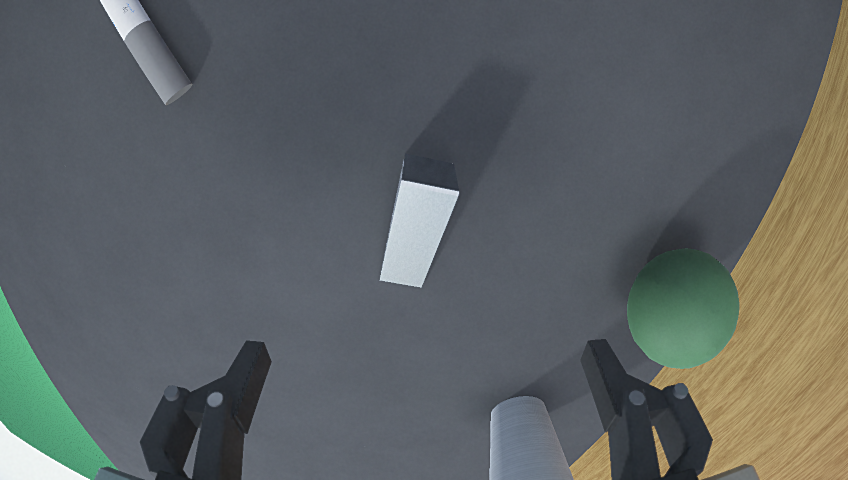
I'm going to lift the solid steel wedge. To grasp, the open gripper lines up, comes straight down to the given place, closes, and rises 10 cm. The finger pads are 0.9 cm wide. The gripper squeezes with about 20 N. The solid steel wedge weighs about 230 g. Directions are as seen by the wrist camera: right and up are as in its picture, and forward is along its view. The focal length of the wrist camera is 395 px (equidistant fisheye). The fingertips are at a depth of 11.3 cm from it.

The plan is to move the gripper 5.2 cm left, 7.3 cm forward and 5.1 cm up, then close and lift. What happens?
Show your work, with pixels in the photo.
Open fingertips: (228, 209) and (419, 205)
Their height above the table: 0.7 cm
Way in: a finger hits the solid steel wedge at (433, 215).
Answer: A finger hits the solid steel wedge on the way in.

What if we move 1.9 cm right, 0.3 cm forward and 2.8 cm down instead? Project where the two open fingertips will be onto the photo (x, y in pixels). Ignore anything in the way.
(333, 432) and (622, 419)

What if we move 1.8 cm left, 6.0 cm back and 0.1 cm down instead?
(90, 418) and (614, 455)

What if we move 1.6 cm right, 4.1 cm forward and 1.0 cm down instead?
(344, 351) and (579, 346)

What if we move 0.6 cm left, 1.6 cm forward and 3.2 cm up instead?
(264, 248) and (551, 246)

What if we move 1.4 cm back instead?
(250, 364) and (602, 363)

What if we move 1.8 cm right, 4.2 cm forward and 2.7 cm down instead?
(351, 388) and (580, 381)

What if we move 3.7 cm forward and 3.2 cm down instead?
(307, 401) and (543, 400)
